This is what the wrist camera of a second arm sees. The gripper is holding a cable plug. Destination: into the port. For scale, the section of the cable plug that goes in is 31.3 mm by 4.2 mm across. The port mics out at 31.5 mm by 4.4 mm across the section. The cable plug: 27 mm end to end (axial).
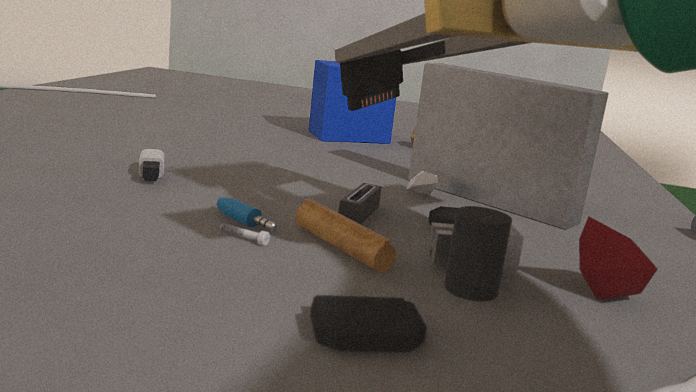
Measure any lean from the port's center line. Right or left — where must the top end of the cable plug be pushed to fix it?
It must be pushed to the right.
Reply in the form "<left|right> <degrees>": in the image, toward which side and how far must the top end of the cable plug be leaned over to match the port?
right 11
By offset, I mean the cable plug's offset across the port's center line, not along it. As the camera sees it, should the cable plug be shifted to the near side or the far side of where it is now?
the near side
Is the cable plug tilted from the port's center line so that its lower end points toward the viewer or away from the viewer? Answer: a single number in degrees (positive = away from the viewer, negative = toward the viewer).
+7
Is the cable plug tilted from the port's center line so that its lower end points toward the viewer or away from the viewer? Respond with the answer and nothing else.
away
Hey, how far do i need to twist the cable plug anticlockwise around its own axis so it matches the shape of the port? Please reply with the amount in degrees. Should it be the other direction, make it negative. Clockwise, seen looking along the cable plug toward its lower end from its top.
+31
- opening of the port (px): [361, 192]
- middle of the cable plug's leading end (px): [374, 102]
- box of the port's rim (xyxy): [349, 185, 373, 200]
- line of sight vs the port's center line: 74 degrees
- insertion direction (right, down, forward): [-0.11, 0.95, 0.28]
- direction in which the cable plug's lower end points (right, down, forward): [0.08, 0.92, 0.39]
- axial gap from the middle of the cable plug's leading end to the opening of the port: 43 mm
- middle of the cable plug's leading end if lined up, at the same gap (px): [372, 103]
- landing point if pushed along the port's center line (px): [363, 190]
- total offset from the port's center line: 4 mm
